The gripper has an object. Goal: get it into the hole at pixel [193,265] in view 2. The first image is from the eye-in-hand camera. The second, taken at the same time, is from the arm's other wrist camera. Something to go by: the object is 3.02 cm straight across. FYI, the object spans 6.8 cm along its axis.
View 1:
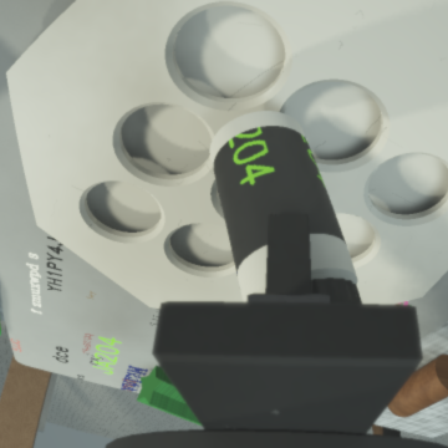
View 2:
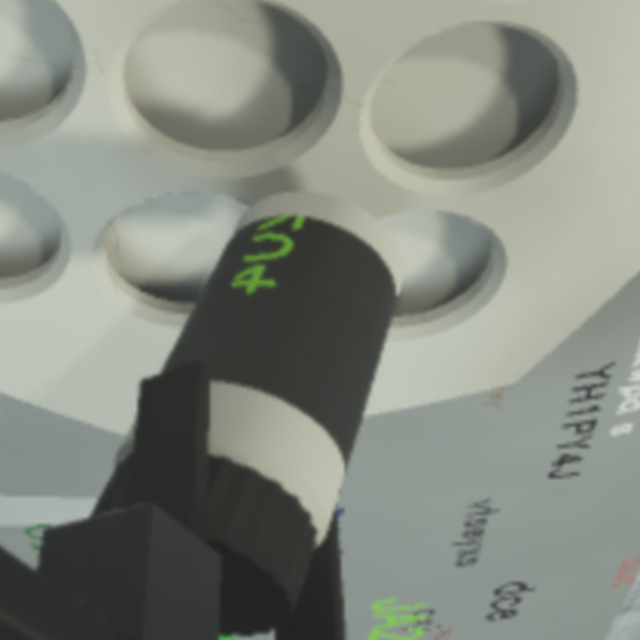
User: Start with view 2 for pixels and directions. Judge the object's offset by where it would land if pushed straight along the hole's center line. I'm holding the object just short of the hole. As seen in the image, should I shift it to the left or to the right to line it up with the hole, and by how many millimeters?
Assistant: To the left, 23 mm
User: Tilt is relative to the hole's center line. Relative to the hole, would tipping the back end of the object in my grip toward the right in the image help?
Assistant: Yes
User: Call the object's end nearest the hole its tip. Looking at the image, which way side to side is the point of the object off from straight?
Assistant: Right
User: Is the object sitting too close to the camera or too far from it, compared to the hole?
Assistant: Too close
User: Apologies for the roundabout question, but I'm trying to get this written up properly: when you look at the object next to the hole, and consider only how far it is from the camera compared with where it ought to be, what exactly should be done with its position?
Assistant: Move it farther from the camera
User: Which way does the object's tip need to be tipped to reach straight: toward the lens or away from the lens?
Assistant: Toward the lens, by 5°.
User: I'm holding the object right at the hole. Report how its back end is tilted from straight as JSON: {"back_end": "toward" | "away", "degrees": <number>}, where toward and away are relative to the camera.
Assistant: {"back_end": "toward", "degrees": 5}
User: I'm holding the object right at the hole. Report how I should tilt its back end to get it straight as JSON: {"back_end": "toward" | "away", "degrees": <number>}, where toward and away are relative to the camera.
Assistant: {"back_end": "away", "degrees": 5}
